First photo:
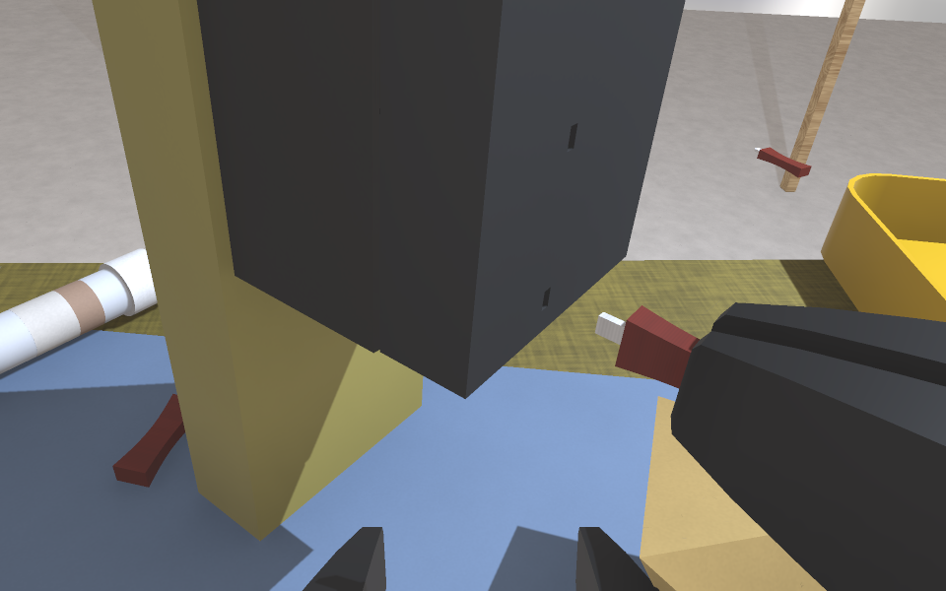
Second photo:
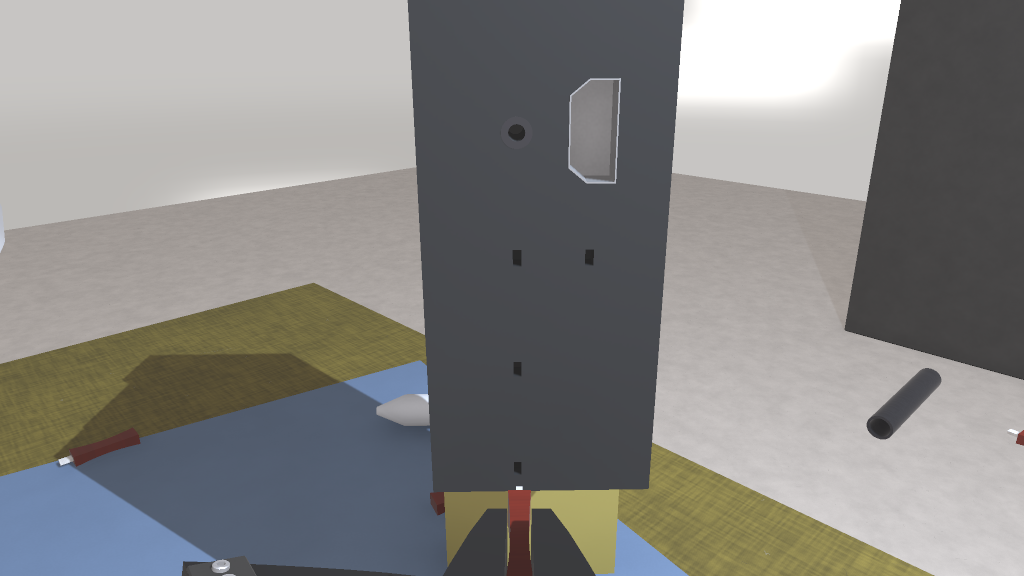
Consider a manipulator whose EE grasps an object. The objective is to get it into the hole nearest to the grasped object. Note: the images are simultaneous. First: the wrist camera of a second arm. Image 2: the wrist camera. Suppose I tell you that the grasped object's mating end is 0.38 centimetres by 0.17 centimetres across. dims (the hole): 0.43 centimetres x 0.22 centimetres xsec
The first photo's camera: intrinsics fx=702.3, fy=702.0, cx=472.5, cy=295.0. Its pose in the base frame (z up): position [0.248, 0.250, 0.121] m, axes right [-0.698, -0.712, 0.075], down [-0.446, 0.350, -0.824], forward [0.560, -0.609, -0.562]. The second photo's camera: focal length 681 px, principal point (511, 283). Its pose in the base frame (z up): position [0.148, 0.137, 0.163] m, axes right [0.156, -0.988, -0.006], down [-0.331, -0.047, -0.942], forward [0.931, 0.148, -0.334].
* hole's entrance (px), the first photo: (546, 299)
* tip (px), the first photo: (598, 322)
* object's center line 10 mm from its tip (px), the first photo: (650, 346)
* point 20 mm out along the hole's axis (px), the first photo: (646, 343)
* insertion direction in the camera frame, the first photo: [-0.81, -0.38, 0.45]
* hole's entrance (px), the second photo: (517, 468)
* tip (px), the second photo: (519, 492)
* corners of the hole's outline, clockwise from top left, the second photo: (513, 461), (521, 461), (521, 474), (513, 474)
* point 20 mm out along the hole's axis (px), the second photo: (519, 514)
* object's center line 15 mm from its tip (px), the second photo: (519, 529)
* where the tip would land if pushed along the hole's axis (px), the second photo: (518, 468)
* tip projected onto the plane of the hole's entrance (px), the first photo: (546, 299)
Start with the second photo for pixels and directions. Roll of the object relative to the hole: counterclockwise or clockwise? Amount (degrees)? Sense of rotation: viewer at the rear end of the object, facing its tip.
1.0° clockwise
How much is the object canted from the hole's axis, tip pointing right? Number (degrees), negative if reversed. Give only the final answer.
+1.4
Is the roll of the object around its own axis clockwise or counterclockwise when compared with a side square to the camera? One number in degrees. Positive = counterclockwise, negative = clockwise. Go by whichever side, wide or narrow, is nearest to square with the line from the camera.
-1.0
